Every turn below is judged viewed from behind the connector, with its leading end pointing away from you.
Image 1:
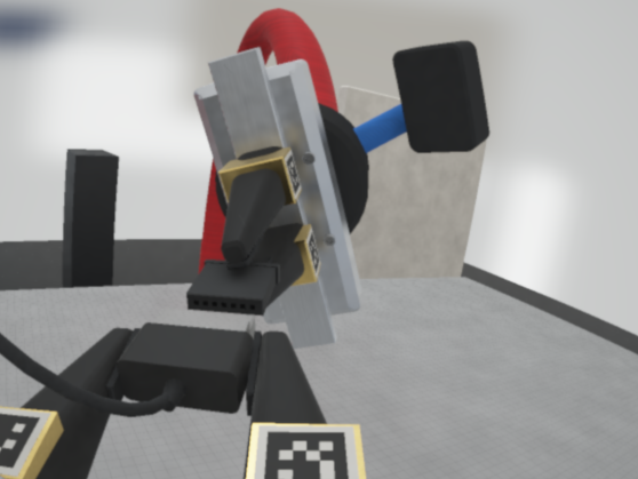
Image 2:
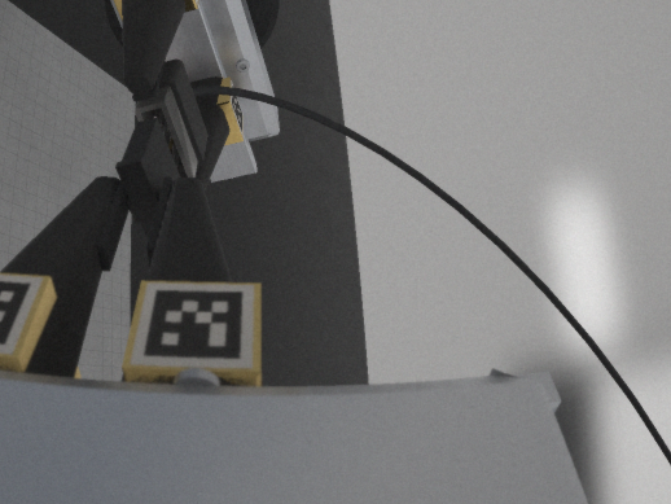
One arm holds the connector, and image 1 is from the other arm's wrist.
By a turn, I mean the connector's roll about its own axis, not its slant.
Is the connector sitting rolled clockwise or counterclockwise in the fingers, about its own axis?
counterclockwise
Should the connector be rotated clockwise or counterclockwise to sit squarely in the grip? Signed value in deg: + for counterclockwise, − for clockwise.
-15.1
